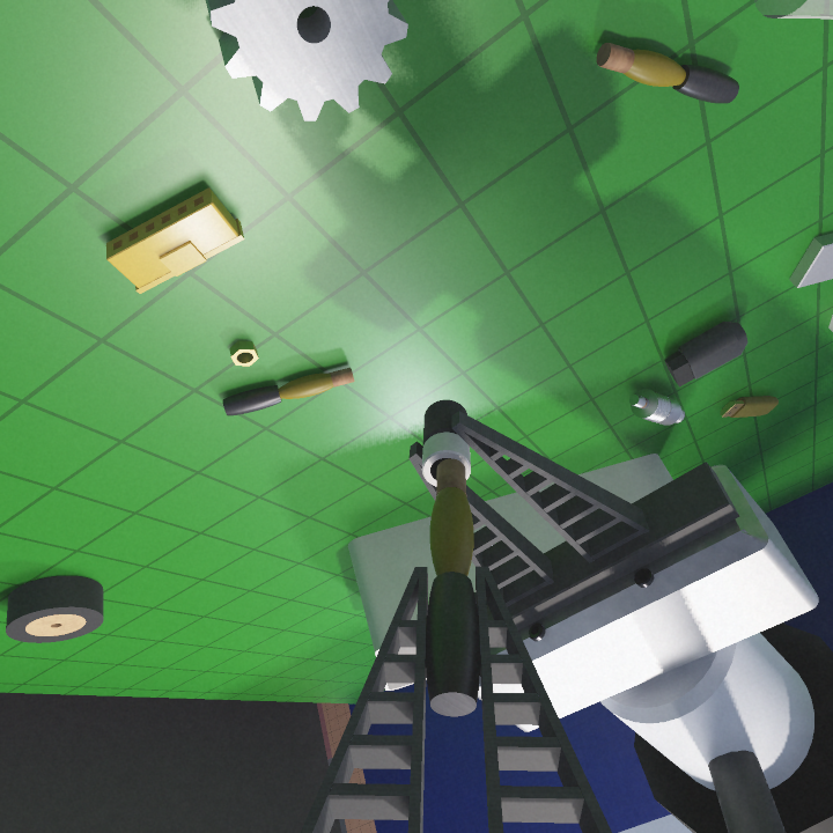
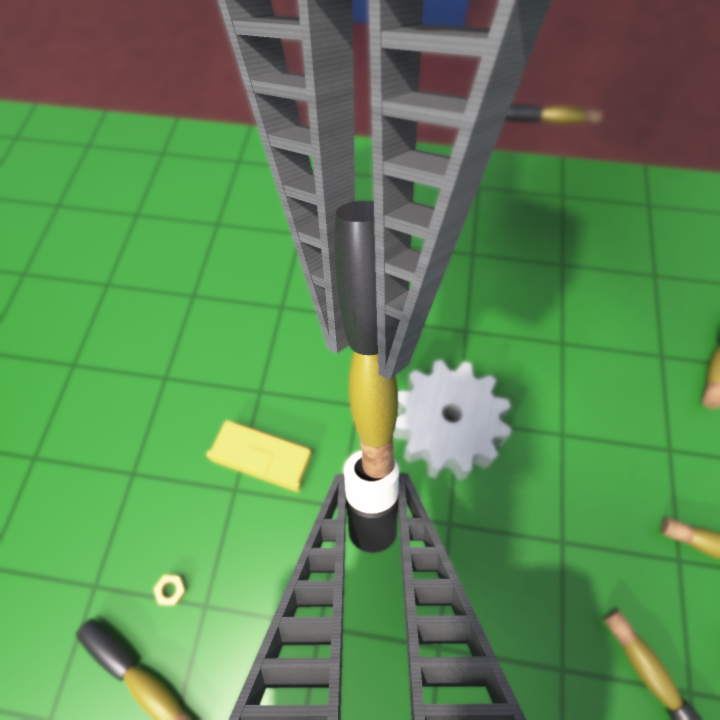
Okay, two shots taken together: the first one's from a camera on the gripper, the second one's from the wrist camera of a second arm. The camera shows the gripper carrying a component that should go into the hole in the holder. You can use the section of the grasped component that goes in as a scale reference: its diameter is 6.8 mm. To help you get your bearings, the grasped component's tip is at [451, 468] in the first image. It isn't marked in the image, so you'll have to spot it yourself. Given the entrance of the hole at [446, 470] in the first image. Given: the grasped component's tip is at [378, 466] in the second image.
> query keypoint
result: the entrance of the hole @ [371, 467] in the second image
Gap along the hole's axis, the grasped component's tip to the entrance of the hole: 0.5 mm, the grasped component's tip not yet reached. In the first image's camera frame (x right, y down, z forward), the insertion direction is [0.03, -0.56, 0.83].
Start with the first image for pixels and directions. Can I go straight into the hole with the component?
No. Swing the component's tail end 3° toward the camera, pivoting on its tip. Move the component 1.1 mm left and 1.0 mm away from the camera. Then push it straight in.
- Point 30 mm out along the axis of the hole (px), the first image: [447, 566]
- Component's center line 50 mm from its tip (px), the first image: [452, 663]
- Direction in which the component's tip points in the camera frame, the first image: [0.04, -0.60, 0.80]
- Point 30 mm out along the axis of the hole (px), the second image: [369, 355]
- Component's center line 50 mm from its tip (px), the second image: [364, 256]
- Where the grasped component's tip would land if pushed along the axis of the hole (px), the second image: [378, 467]
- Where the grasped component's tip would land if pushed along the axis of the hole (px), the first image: [451, 467]

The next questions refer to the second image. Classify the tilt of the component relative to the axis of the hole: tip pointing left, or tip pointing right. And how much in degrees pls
Right, 2°

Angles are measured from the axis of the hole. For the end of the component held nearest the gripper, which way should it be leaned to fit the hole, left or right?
right
